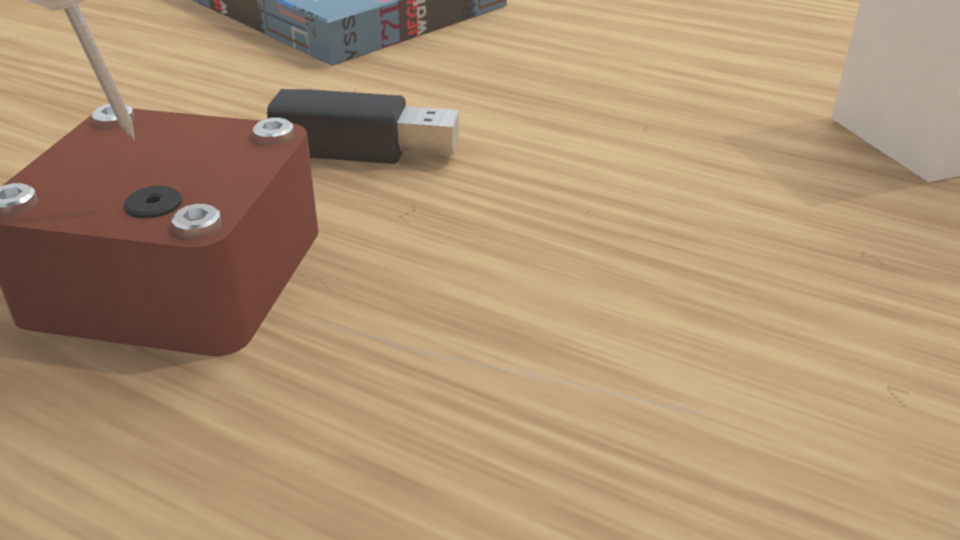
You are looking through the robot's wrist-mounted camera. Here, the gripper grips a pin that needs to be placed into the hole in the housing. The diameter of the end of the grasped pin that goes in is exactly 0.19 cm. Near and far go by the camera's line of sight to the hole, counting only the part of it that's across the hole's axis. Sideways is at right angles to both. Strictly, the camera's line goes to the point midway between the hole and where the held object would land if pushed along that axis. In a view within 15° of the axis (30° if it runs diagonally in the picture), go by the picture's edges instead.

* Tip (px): [134, 139]
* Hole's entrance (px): [152, 198]
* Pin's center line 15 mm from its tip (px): [88, 44]
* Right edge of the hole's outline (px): [159, 196]
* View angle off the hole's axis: 61°
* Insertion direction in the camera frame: [0.00, 0.82, 0.58]
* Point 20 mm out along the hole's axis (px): [122, 76]
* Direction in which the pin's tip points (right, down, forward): [0.21, 0.80, 0.56]
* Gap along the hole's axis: 10.1 mm
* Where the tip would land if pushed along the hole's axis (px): [148, 198]
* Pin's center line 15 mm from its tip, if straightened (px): [110, 42]
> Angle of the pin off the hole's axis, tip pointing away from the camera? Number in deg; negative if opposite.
-5
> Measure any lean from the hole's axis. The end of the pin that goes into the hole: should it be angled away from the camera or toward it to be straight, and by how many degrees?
Away from the camera, 5°
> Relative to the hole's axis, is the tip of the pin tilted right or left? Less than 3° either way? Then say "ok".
Right
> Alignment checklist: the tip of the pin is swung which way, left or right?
right
